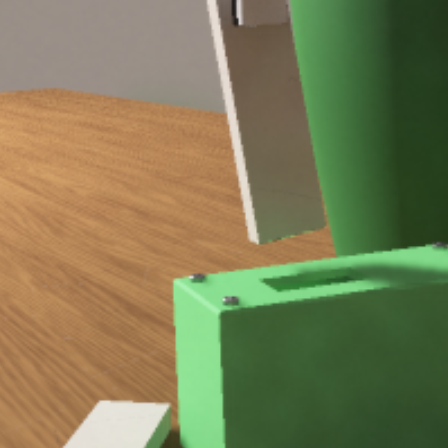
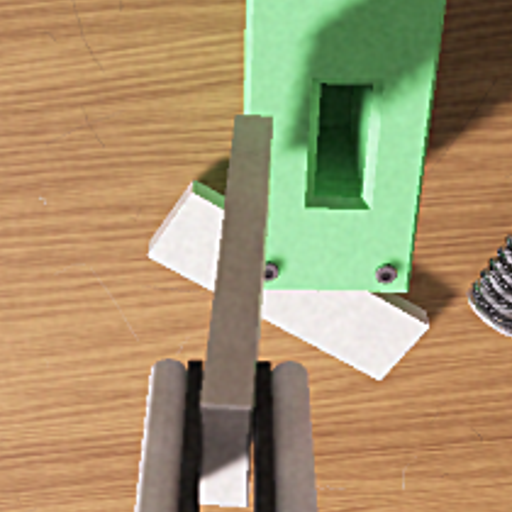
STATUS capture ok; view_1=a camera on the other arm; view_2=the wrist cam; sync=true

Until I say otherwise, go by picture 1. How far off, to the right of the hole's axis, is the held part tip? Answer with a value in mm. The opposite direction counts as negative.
-6.9

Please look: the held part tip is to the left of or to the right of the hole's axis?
left

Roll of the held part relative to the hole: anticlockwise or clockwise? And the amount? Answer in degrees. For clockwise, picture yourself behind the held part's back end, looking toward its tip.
0°

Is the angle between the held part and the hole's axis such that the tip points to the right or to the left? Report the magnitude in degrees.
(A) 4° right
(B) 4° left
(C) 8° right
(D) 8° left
C

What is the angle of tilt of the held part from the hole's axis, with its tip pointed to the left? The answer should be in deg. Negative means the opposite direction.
-8

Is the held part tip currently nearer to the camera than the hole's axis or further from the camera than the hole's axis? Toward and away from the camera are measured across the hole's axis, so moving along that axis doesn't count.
further

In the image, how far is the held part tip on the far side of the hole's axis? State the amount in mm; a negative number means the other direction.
16.1
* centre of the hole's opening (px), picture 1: (315, 279)
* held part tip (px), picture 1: (288, 234)
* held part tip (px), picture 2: (252, 162)
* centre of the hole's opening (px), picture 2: (342, 146)
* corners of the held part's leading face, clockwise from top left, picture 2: (235, 112), (273, 114), (269, 209), (233, 207)
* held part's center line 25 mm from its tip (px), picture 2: (245, 246)
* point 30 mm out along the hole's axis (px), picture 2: (355, 225)
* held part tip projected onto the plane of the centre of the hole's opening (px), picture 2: (252, 142)
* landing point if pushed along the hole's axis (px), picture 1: (289, 264)
